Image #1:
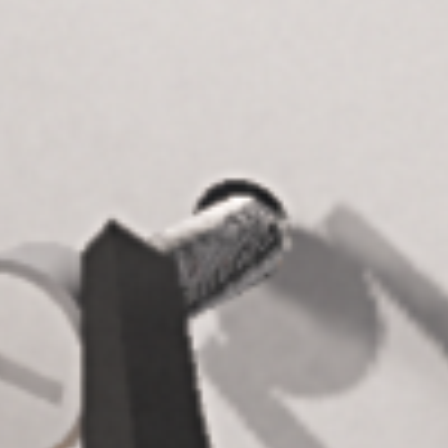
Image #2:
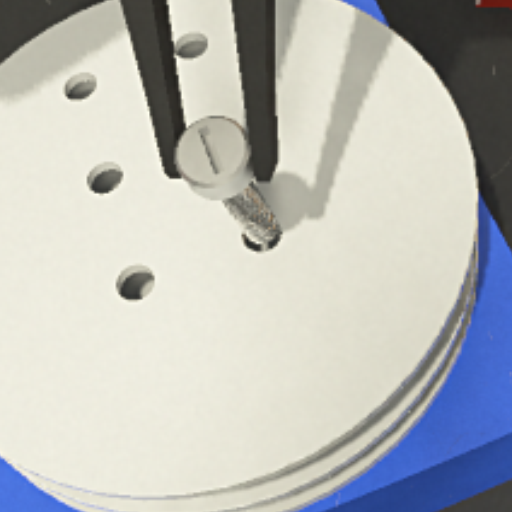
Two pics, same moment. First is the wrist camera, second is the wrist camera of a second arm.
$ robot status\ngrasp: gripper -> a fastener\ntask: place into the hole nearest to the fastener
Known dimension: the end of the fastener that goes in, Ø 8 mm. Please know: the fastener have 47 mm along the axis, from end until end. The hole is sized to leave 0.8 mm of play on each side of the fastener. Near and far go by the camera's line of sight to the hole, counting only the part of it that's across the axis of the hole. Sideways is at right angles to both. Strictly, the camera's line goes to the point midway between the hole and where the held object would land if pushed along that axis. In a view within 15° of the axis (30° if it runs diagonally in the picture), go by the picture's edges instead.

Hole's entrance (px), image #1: [241, 227]
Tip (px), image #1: [248, 238]
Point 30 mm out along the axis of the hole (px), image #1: [149, 359]
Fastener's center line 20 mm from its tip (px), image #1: [156, 286]
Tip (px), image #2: [261, 228]
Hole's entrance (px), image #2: [261, 234]
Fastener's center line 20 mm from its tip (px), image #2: [242, 198]
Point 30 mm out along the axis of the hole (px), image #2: [237, 161]
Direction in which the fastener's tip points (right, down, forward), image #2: [0.01, 0.38, 0.93]
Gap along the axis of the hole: 1 mm
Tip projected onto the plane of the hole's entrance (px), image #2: [262, 230]
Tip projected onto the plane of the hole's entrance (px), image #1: [250, 235]
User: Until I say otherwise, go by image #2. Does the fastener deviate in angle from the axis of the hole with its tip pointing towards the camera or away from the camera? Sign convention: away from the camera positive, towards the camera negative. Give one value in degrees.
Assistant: 11
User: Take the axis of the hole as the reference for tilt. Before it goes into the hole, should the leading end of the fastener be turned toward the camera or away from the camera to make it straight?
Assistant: toward
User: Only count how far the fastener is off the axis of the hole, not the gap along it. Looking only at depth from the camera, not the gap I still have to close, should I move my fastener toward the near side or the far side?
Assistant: Toward the near side.
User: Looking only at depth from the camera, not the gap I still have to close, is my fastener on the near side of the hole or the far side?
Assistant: It's on the far side.
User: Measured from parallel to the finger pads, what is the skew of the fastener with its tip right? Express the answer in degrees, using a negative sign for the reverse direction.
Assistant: -1
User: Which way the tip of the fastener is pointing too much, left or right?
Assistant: It points too much to the right.
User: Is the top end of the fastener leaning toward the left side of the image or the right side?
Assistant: Left side
